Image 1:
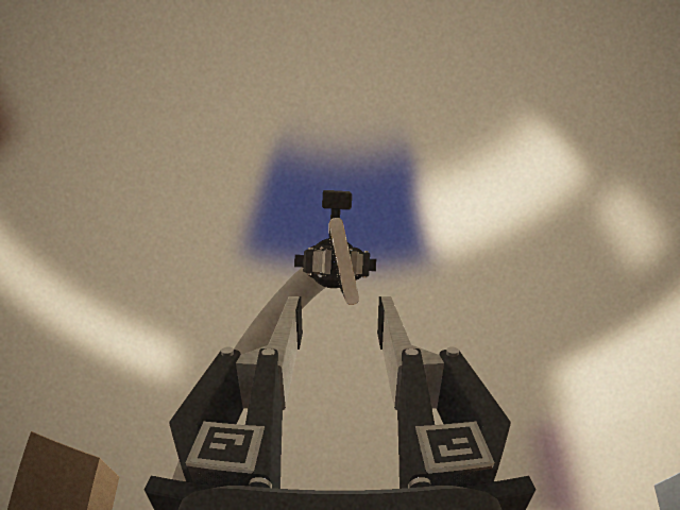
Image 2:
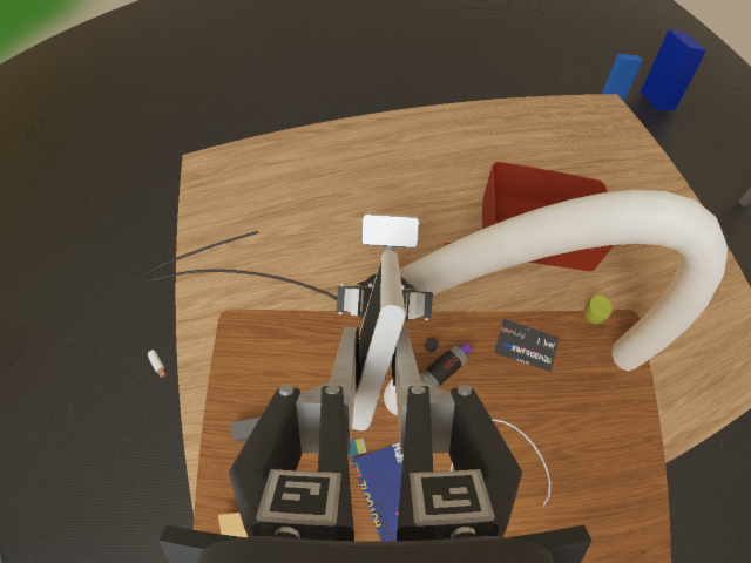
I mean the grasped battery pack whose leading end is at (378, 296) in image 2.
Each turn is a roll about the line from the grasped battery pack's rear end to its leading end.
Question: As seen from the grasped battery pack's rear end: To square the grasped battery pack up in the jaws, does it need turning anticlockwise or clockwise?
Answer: anticlockwise

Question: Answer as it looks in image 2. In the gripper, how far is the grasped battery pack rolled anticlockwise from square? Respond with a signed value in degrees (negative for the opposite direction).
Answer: -15

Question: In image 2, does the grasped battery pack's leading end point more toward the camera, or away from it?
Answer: away
